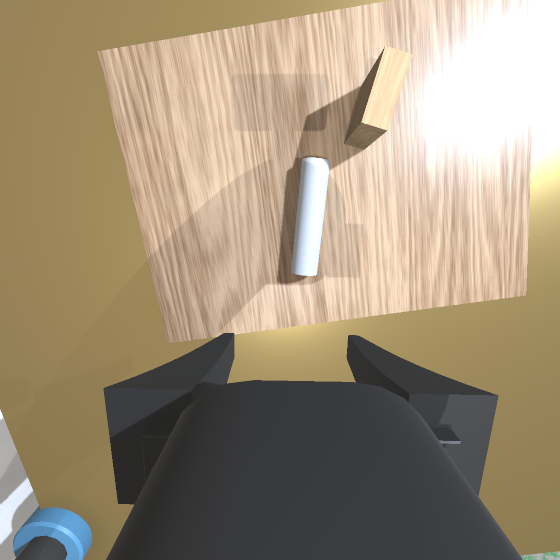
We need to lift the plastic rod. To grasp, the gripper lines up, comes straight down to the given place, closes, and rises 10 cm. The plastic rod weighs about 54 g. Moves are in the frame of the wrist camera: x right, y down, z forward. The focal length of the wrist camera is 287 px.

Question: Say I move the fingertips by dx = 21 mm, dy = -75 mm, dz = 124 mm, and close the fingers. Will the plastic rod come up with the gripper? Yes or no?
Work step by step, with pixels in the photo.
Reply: Open fingertips: [275, 241] and [339, 242]
Their height above the table: 15 mm
Way in: clear.
The fingers overlap it by 12 mm from their tips.
Width at the pads: 26 mm
Once gripped, the pads press on it about 5° from head-on.
Weight: about 54 g
Center of mass: [309, 219], 22 mm horizontally from the middle of where it's gripped
The pads can hold that.
Answer: Yes
